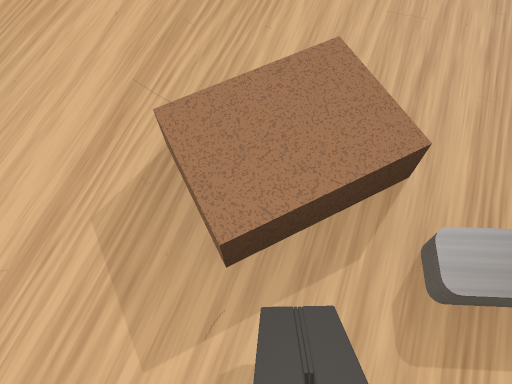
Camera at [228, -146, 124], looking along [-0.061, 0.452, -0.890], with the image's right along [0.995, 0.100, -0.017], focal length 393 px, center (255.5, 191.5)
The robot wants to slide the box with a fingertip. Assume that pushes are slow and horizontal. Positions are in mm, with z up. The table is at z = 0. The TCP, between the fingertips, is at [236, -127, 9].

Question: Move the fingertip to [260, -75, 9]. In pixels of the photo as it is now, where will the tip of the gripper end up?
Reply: [378, 169]

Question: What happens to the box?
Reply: It slides, and turns counterclockwise by about 15° (seen from above).

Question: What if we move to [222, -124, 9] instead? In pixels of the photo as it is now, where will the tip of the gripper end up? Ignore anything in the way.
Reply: [250, 306]

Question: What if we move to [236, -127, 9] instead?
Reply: [298, 320]

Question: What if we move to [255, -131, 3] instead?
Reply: [364, 346]
